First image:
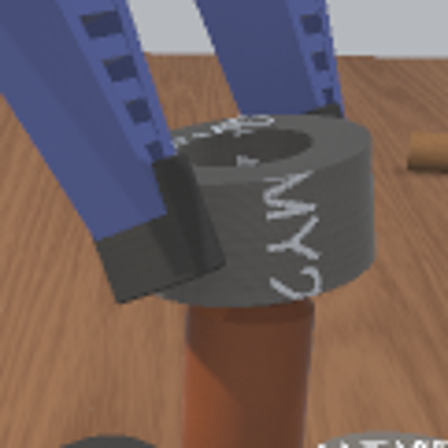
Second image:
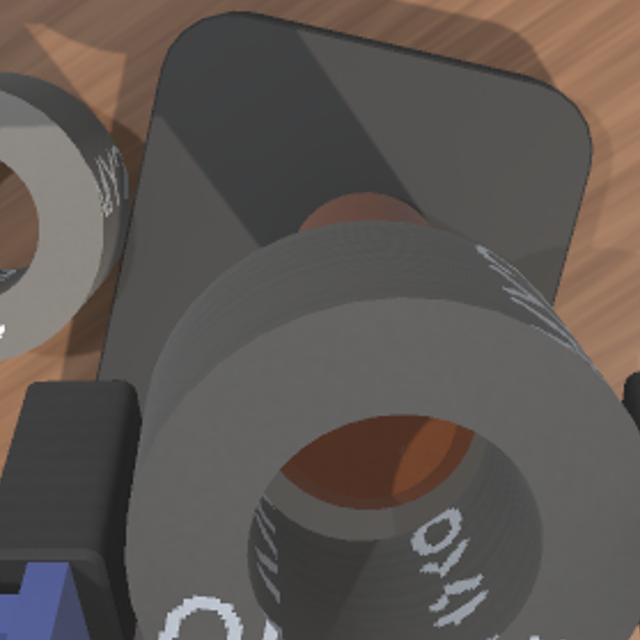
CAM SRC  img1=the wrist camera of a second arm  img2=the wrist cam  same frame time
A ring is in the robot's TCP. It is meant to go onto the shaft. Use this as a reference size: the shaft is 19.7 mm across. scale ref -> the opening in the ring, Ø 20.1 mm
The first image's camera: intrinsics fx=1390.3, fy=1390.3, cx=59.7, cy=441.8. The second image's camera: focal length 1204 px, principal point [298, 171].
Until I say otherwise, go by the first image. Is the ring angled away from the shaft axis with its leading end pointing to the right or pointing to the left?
Right

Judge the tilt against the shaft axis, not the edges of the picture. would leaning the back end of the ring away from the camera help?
yes

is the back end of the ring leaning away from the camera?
no

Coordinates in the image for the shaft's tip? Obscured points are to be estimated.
[251, 290]

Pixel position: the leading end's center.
[252, 263]

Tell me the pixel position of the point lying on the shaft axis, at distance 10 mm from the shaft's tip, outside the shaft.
[255, 227]

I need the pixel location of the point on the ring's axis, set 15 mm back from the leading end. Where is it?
[245, 166]

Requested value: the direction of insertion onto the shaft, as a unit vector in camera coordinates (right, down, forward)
[0.00, 0.91, 0.41]

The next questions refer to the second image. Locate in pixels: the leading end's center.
[366, 431]

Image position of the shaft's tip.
[365, 412]

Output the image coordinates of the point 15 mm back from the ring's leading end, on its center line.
[390, 528]

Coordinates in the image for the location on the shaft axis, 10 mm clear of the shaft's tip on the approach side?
[365, 458]

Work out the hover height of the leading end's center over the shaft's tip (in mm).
4.4 mm

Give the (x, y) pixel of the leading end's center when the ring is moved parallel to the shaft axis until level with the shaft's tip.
[366, 412]

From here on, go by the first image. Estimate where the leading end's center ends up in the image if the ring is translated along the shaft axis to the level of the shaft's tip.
[251, 291]

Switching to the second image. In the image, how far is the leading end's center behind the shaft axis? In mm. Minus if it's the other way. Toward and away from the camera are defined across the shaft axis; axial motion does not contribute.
0.0
